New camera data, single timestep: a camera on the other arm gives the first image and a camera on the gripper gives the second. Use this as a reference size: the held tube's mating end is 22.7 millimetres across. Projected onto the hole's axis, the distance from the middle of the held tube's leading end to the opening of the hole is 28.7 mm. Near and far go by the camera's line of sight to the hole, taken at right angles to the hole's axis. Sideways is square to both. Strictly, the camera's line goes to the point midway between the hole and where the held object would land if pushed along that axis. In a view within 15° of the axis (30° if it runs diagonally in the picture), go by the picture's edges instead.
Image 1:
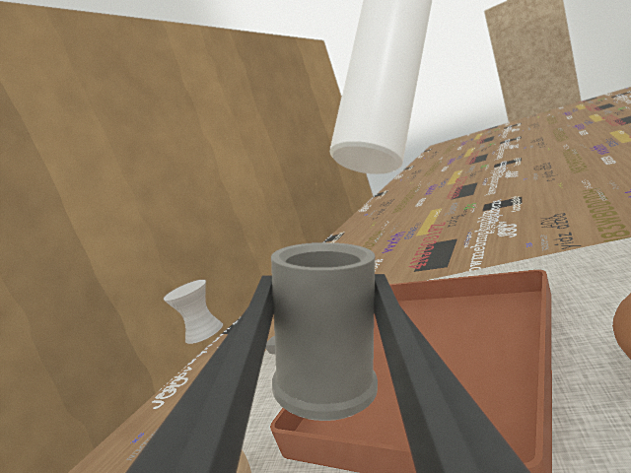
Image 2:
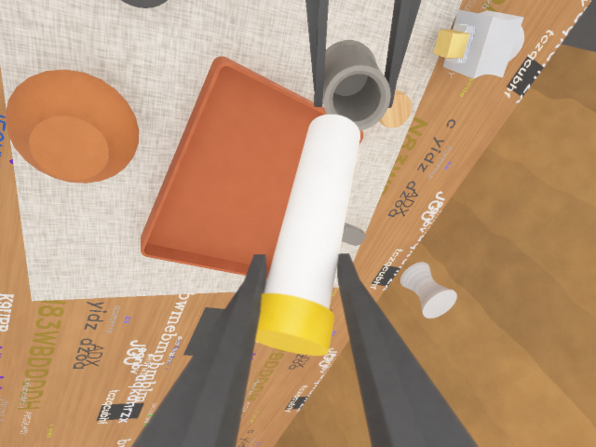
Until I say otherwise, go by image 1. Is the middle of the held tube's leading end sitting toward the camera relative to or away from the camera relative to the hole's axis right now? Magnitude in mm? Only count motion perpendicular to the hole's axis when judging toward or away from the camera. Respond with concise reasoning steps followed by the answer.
Image 1: tip at (365,161), hole at (322,254)
Image 2: tip at (334,132), hole at (357,100)
Let g be the gap along the axis, d the offset away from image 1's camera, and s the offset to the right in image 1
s ≈ 13.2 mm
In image 1 it looks 28.8 mm out along the axis: 0.96 g + 0.26 d - 0.01 s = 28.8
In image 2 it looks 8.3 mm out along the axis: 0.37 g + 0.8 d - 0.47 s = 8.3
Solving: g = 28.8 mm, d = 4.8 mm
=> away, 4.8 mm
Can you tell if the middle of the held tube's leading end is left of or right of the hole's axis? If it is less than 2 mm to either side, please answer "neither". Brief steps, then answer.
Tip at (365,161), hole at (322,254)
Gap along the axis ≈ 28.7 mm
Pushed straight in, it lands at (364,250)
Its miss has a component of 41.3 px right
Scale that way ≈ 3.13 px/mm
Offset = 41.3 / 3.13 = 13.2 mm
=> right
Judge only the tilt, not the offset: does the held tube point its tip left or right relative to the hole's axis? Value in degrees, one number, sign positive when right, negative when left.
-11
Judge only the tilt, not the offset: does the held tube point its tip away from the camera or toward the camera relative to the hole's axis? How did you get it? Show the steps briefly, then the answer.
If it were straight, the held tube would be seen about 88° from end-on
It's seen about 112° from end-on
Its back end leans 112 - 88 = 24° away from the camera, so its tip points toward the camera
=> toward
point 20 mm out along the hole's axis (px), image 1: (322,191)
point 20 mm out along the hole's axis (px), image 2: (363,115)
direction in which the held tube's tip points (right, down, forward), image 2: [0.21, -0.85, 0.48]
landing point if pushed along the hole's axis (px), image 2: (329,108)
